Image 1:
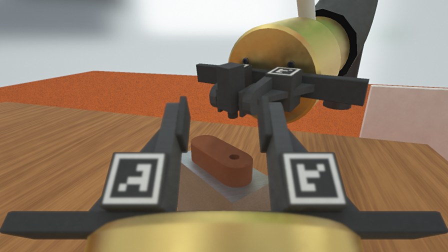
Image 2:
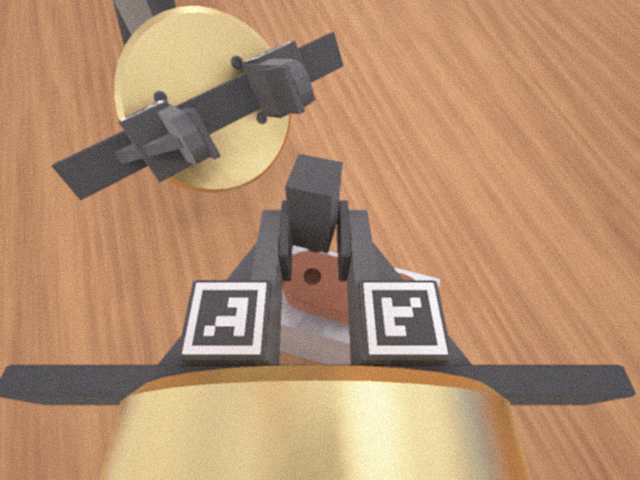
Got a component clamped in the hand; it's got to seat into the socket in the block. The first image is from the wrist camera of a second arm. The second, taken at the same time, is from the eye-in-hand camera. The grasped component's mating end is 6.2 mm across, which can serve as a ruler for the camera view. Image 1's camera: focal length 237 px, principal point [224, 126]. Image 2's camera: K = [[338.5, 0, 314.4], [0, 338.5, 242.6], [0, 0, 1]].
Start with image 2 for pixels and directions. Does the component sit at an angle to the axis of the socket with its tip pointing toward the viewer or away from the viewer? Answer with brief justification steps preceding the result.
If it were straight, the component would be seen about 24° from end-on
It's seen about 32° from end-on
Its upper end leans 32 - 24 = 8° away from the viewer, so its tip points toward the viewer
Answer: Toward
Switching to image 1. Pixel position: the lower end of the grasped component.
[233, 116]
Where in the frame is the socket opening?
[234, 156]
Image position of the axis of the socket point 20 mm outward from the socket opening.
[235, 127]
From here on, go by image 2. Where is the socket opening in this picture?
[312, 276]
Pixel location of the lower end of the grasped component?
[314, 244]
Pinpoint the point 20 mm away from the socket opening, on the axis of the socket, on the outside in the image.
[312, 256]
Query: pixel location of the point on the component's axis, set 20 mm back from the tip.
[314, 203]
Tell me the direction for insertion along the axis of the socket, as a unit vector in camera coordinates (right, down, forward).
[0.00, 0.42, 0.91]
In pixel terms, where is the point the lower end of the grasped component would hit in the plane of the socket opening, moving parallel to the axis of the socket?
[314, 273]
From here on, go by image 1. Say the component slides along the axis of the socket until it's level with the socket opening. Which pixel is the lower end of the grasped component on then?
[232, 157]
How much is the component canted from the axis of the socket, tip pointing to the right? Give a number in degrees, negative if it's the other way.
4
